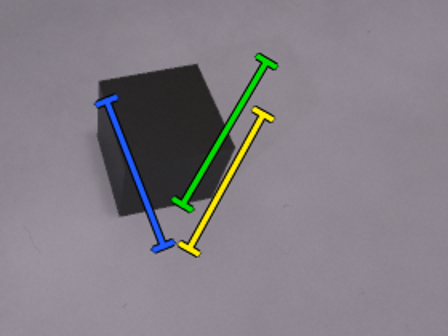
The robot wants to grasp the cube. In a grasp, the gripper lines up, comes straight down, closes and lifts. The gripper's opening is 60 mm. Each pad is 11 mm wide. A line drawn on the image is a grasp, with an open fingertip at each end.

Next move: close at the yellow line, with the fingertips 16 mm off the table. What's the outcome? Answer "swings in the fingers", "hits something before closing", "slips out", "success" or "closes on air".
slips out
